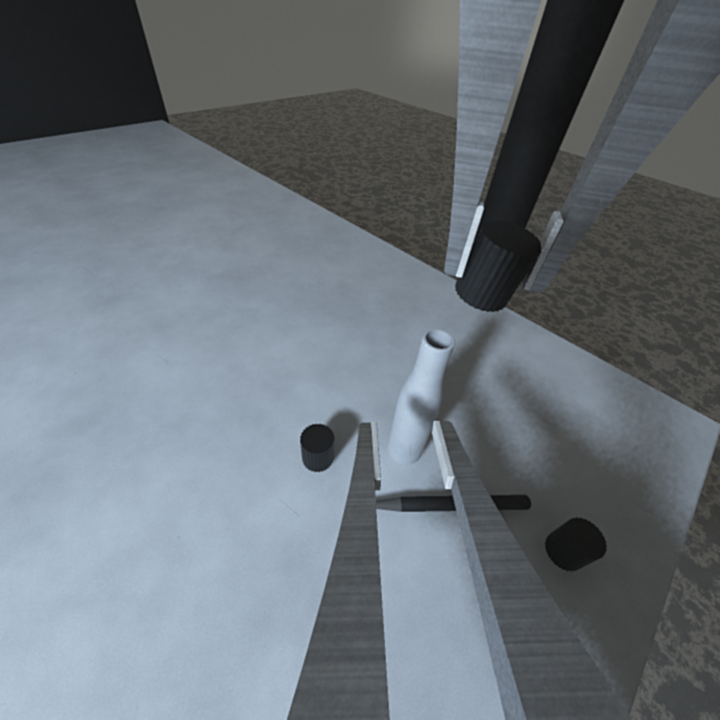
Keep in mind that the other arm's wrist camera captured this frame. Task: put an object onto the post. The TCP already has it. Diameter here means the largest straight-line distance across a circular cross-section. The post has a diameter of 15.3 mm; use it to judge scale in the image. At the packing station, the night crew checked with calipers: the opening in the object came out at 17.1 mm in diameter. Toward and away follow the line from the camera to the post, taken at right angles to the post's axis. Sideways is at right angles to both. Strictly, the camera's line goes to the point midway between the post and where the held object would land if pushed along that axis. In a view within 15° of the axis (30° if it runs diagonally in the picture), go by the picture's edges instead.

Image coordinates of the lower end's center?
[480, 293]

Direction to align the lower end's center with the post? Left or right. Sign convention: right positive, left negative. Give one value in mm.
-10.2

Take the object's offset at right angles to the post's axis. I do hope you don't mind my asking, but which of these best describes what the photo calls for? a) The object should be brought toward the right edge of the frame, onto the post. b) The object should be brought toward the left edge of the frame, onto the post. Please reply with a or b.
b

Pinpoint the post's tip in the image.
[438, 339]

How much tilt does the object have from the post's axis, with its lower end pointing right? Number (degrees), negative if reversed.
-7

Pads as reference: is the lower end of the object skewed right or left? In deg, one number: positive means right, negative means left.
-7

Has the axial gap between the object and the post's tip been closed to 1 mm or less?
No

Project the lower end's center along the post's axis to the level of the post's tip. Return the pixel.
[457, 354]

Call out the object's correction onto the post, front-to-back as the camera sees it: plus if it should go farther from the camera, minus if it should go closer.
+5.9 mm

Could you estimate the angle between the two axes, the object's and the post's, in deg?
7
